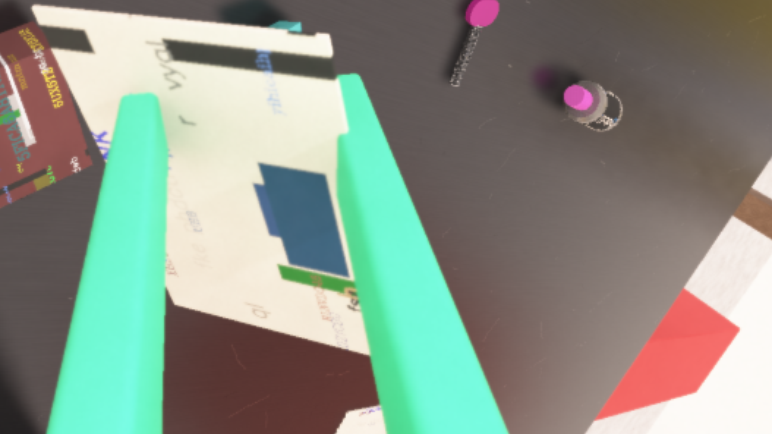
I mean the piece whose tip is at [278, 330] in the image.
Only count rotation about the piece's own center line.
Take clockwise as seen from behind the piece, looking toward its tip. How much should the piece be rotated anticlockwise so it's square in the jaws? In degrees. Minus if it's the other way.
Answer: +29
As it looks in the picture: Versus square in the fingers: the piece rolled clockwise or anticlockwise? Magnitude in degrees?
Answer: 29° clockwise
